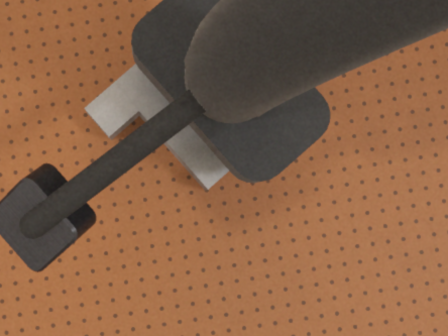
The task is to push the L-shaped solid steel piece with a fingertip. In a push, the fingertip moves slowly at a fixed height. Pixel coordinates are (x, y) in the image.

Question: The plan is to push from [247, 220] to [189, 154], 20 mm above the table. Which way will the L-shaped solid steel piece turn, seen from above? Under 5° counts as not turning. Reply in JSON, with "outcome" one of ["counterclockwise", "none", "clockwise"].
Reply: {"outcome": "none"}
